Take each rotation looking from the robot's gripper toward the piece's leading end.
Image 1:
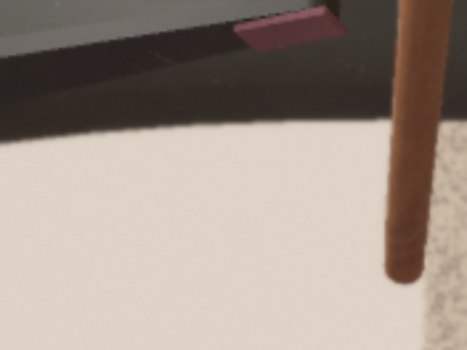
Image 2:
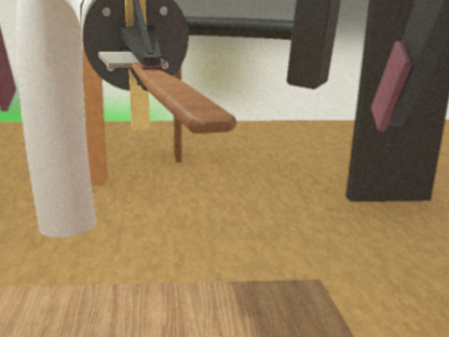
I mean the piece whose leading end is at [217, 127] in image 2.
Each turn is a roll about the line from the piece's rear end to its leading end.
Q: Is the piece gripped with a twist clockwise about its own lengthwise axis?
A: No
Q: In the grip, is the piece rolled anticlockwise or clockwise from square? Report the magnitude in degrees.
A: 2° anticlockwise
